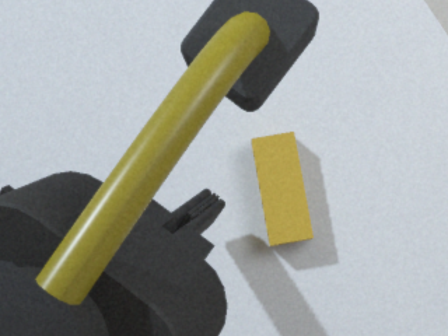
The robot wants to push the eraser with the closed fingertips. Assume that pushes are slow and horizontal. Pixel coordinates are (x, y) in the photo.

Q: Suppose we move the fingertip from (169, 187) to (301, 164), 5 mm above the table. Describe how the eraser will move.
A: It slides, and turns clockwise by about 50° (seen from above).
